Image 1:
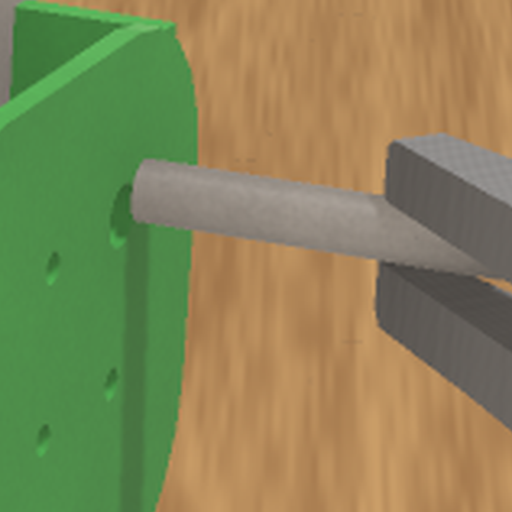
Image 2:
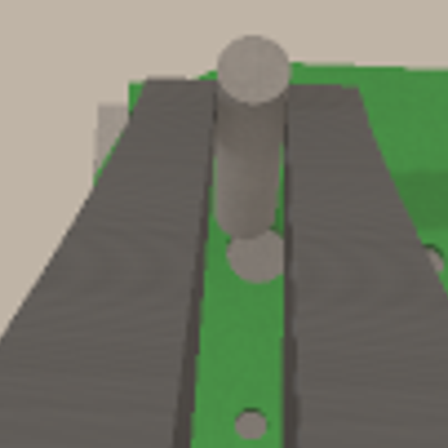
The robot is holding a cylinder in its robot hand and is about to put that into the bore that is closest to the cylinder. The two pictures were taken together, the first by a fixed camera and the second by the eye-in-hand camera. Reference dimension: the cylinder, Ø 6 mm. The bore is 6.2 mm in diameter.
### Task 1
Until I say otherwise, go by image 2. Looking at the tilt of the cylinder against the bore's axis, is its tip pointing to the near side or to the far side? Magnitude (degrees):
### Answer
3° to the near side
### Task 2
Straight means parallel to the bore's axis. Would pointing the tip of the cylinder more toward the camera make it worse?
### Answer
Yes
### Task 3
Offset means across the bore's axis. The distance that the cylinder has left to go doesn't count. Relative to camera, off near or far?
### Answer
Far
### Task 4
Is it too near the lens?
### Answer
No
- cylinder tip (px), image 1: (141, 189)
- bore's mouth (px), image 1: (121, 215)
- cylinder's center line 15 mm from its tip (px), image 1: (295, 214)
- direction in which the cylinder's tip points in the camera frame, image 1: [-0.90, -0.18, 0.40]
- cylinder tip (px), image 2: (245, 210)
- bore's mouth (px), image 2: (258, 251)
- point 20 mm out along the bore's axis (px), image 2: (262, 195)
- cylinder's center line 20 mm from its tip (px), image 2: (249, 139)
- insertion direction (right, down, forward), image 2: [-0.01, 0.34, 0.94]
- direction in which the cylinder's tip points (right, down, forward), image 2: [-0.01, 0.38, 0.93]
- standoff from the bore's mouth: 0.3 mm
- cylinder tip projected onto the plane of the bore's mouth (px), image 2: (245, 211)
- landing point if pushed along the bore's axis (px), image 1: (138, 189)
